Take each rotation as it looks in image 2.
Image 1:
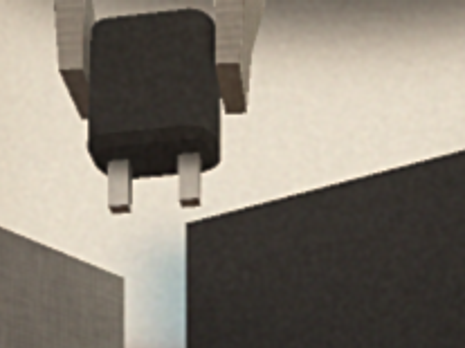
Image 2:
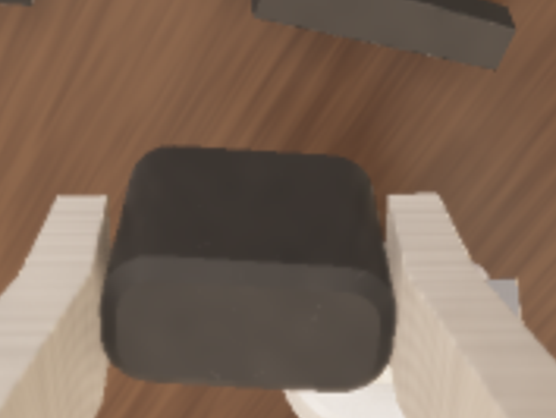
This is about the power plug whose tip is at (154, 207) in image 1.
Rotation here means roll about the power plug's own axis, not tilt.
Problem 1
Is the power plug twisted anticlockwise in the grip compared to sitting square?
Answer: no
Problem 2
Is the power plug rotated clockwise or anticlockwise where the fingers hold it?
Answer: clockwise
